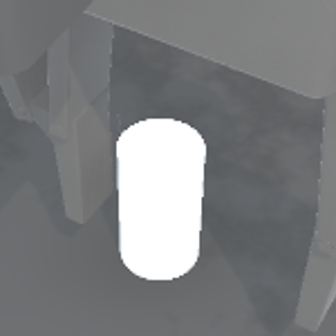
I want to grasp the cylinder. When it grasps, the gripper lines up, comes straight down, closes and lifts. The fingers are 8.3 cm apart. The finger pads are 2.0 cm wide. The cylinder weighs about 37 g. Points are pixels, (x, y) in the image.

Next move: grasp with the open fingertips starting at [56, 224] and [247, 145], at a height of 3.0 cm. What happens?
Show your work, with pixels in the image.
Way in: clear.
The fingers overlap it by 2.5 cm from their tips.
Width at the pads: 3.0 cm
Once gripped, the pads press on it head-on.
Weight: about 37 g
Center of mass: [160, 201], 0.8 cm horizontally from the middle of where it's gripped
The pads can hold that.
Answer: It's held firmly, and lifts cleanly.
